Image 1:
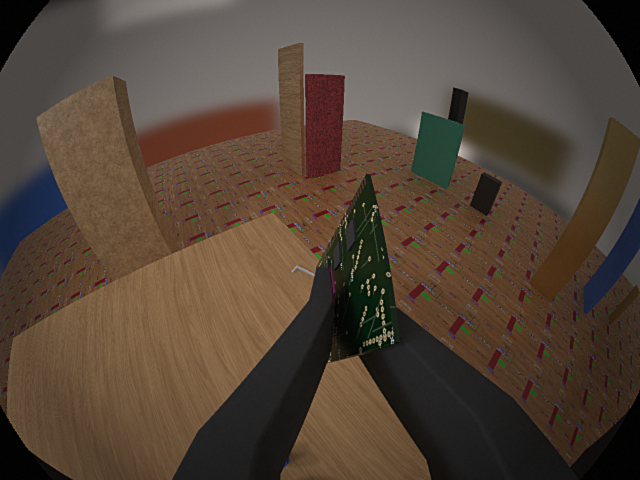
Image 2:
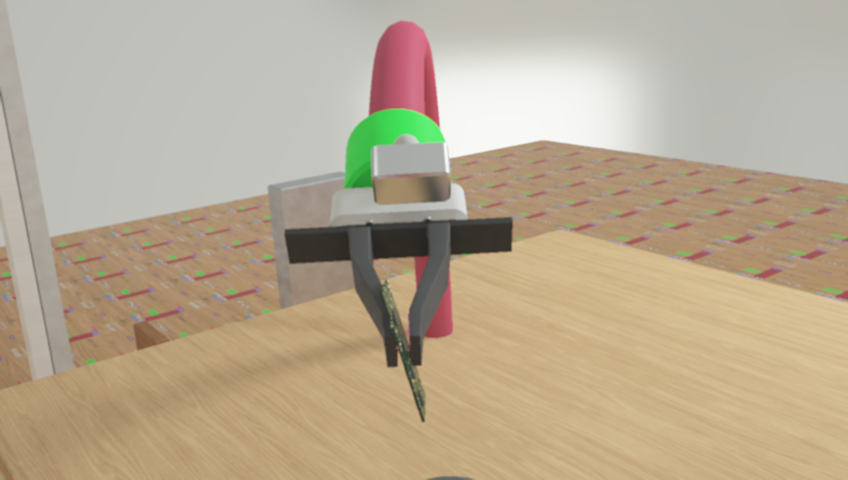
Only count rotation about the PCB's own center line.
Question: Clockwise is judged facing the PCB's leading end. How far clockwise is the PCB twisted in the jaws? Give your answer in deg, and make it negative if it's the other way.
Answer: -15
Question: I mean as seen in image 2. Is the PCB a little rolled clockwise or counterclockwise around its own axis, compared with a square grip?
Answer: counterclockwise
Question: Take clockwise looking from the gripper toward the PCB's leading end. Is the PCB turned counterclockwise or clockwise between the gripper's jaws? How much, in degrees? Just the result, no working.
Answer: clockwise, 15 degrees
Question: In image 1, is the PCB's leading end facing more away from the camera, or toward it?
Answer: away
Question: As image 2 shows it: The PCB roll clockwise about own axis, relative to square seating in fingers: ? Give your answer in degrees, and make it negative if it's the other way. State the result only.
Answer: -15
